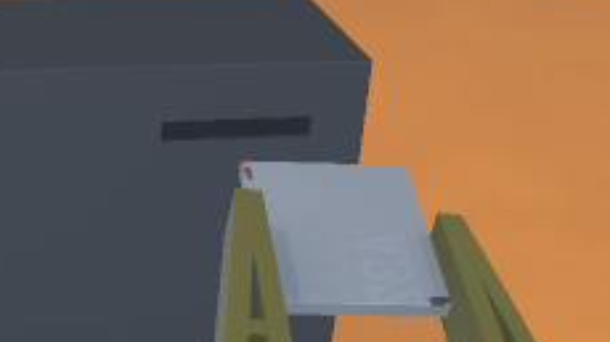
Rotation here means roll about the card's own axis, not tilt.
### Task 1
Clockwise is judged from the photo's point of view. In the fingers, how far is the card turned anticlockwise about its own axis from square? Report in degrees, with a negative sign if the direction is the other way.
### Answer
6
